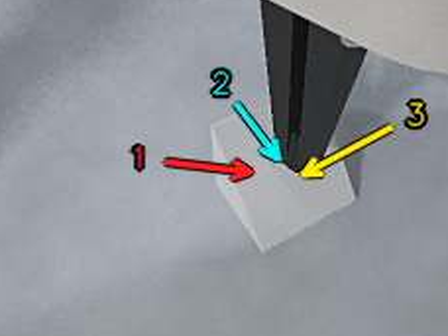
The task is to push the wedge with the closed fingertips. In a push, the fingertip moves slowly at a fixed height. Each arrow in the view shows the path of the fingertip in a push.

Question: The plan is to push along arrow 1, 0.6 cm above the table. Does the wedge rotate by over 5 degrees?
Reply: Yes.
